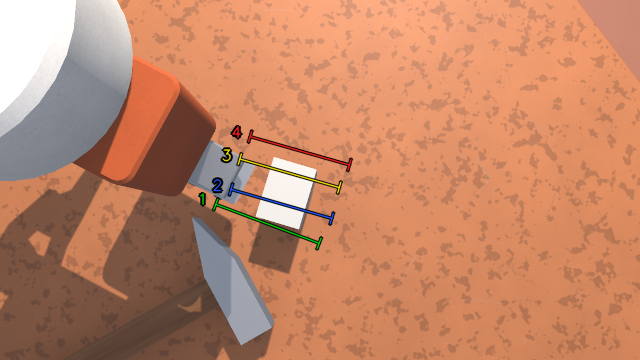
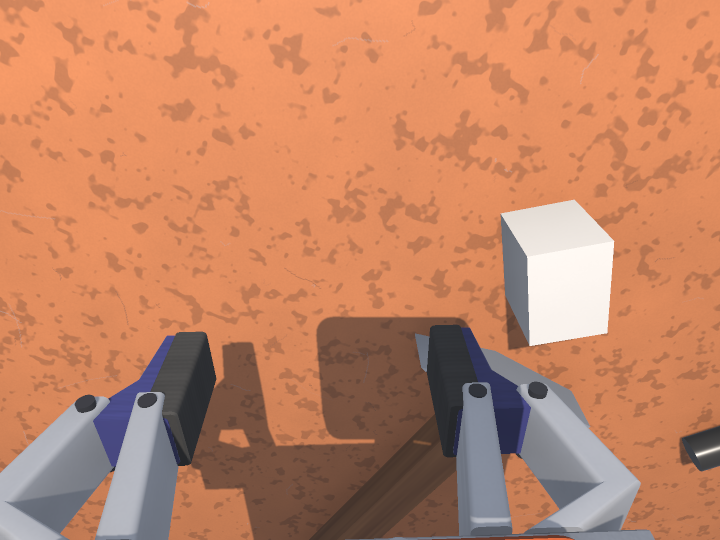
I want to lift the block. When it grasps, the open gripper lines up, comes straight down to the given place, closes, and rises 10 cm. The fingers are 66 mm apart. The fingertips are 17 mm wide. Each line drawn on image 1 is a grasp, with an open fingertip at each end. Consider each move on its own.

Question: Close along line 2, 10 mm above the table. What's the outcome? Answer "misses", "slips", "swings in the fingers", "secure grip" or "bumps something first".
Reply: secure grip

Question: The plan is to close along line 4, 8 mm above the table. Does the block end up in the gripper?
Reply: No.
